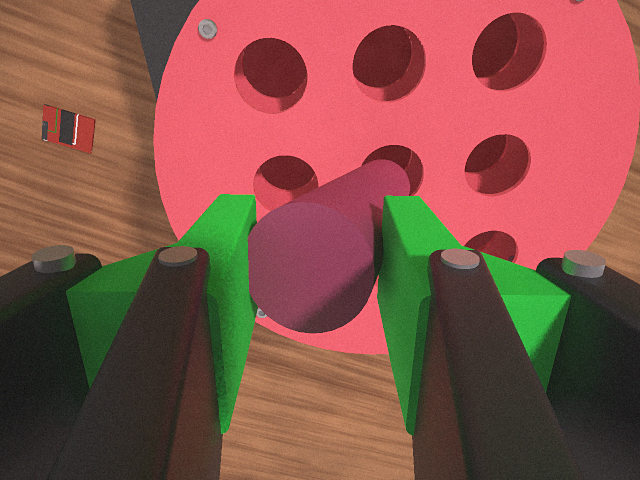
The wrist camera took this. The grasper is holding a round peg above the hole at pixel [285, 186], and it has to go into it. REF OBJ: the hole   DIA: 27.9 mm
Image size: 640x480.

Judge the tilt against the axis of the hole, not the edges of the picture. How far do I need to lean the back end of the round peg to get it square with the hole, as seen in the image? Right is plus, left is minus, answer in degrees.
12.6°
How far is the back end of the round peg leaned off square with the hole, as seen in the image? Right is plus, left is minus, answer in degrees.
-12.6°
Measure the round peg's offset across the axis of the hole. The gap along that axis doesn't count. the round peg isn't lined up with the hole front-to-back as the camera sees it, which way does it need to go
back, away from the camera
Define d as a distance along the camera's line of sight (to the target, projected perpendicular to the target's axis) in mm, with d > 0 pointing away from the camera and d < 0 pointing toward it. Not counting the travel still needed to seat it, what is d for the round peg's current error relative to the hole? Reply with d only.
-1
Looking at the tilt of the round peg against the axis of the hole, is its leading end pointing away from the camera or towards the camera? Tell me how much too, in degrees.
away, 18.2°
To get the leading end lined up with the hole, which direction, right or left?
left
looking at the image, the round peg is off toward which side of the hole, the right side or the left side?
the right side
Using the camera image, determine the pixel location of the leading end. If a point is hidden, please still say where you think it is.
[381, 188]
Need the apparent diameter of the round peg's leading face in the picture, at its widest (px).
57 px
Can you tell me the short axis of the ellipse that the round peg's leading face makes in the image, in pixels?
56 px
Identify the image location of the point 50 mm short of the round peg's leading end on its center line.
[362, 208]
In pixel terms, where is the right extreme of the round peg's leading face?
[409, 185]
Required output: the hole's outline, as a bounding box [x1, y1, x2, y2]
[253, 155, 318, 215]
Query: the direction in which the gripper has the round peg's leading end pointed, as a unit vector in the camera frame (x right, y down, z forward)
[0.23, -0.22, 0.95]
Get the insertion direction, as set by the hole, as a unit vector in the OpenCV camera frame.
[-0.03, -0.49, 0.87]
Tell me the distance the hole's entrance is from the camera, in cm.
20.3 cm
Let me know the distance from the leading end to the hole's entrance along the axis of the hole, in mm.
16 mm
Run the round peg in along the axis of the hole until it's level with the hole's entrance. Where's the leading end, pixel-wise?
[375, 173]
